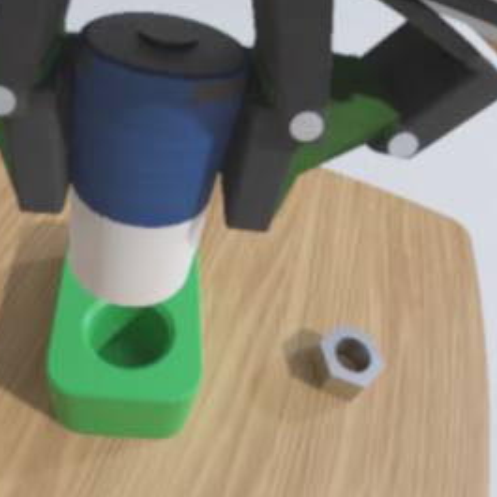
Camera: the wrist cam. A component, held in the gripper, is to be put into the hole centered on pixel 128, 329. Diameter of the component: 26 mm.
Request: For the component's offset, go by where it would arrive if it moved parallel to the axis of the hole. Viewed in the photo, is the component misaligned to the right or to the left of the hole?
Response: Left
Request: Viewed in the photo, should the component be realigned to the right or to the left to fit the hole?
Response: Right
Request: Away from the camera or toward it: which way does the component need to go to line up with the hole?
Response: away
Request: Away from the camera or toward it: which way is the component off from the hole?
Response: toward
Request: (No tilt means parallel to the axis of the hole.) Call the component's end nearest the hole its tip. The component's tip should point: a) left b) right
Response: b
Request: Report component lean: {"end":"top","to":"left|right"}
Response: {"end":"top","to":"right"}
